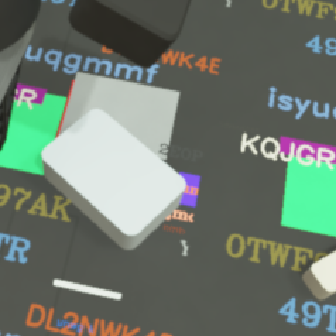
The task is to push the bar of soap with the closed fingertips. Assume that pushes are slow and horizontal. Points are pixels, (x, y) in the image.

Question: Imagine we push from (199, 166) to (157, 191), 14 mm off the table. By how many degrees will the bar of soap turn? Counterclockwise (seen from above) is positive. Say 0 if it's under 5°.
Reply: -21
